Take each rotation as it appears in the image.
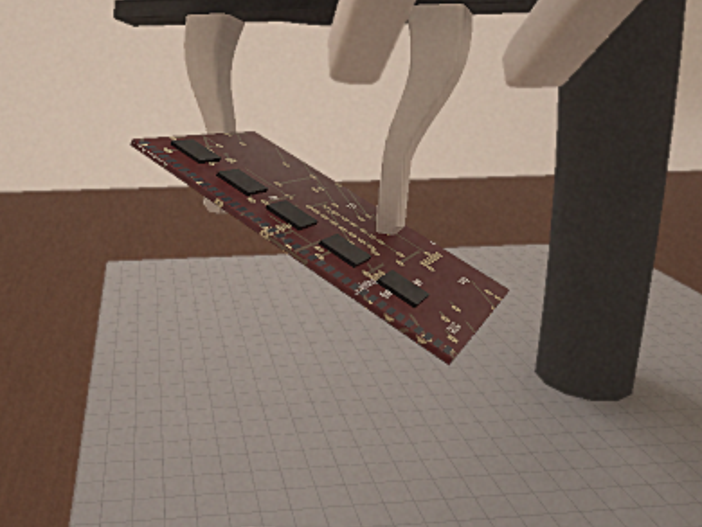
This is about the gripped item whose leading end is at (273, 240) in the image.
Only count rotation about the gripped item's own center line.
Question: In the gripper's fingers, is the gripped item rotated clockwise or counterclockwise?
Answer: Clockwise
